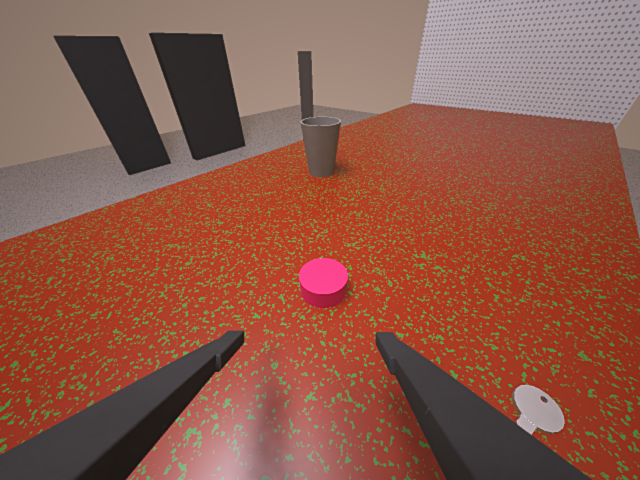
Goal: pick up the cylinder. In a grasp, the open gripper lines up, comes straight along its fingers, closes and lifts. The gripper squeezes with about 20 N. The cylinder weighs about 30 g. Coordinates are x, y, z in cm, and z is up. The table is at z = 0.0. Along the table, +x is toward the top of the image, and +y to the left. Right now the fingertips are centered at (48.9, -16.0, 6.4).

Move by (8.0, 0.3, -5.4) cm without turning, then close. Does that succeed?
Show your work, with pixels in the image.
Open fingertips: (274, 288) and (350, 289)
Their height above the table: 1.0 cm
Way in: clear.
The fingers overlap it by 1.7 cm from their tips.
Width at the pads: 4.2 cm
Once gripped, the pads press on it about 25° from head-on.
Weight: about 30 g
Center of mass: (323, 281)
The pads can hold that.
Answer: Yes.

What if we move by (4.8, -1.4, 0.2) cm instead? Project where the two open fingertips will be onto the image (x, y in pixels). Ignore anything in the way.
(280, 271) and (382, 271)

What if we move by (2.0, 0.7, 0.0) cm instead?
(241, 306) and (358, 307)

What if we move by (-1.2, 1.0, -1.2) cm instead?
(225, 368) and (357, 370)

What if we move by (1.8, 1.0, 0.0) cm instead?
(235, 310) and (353, 311)
